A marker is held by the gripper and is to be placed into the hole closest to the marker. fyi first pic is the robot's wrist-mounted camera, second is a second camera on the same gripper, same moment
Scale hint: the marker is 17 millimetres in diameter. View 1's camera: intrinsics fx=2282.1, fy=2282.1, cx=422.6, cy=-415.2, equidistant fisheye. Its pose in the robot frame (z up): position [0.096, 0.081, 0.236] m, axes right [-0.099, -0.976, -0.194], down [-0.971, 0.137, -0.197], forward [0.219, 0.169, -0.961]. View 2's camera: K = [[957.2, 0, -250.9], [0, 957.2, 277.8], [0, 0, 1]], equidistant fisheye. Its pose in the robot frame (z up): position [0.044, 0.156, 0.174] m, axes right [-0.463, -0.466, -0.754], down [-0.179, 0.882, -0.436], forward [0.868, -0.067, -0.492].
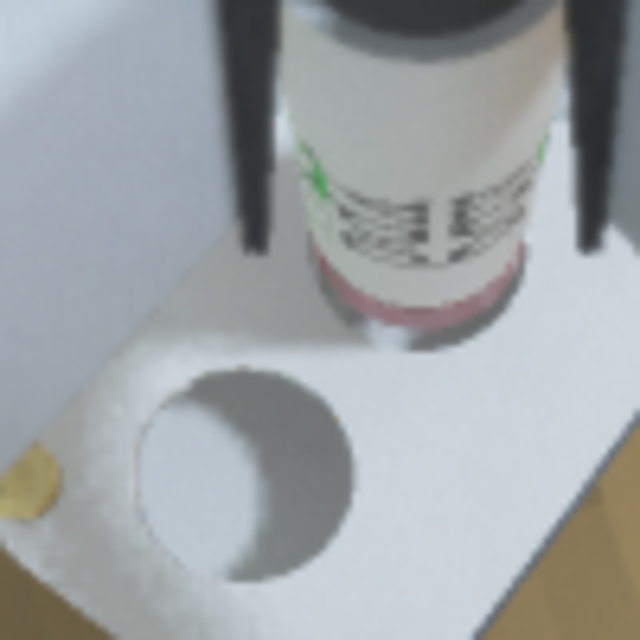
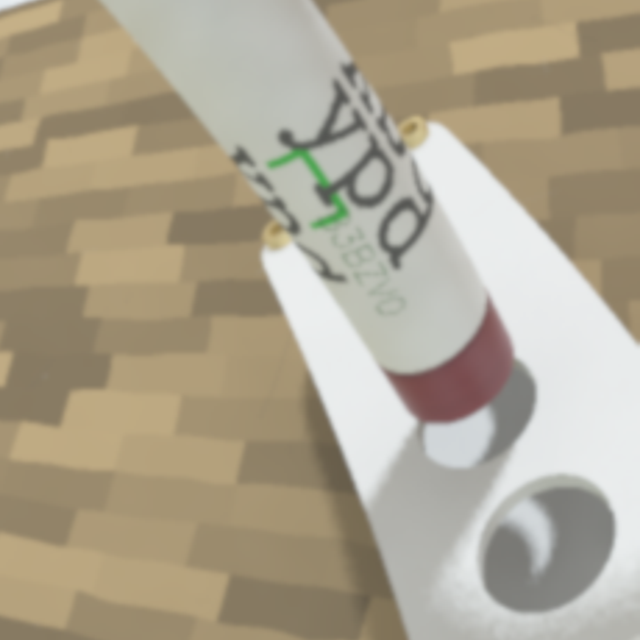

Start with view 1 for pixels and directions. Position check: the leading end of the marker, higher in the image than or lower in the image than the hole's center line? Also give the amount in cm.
0.01 cm lower
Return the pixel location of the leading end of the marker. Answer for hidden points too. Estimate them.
(419, 229)
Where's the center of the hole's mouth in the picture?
(419, 245)
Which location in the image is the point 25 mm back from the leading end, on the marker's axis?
(420, 157)
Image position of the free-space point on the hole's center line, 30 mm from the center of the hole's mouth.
(419, 167)
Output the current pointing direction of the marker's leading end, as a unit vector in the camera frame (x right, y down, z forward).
[0.00, 0.47, 0.88]
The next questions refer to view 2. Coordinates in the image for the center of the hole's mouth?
(476, 408)
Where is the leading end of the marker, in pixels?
(458, 373)
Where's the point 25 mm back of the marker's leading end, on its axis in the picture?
(379, 240)
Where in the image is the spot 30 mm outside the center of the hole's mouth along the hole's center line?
(390, 257)
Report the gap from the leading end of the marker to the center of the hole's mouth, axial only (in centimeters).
0.77
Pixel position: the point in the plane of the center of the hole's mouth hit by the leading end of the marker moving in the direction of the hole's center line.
(476, 408)
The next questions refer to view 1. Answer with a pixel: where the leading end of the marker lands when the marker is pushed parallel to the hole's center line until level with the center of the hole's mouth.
(419, 246)
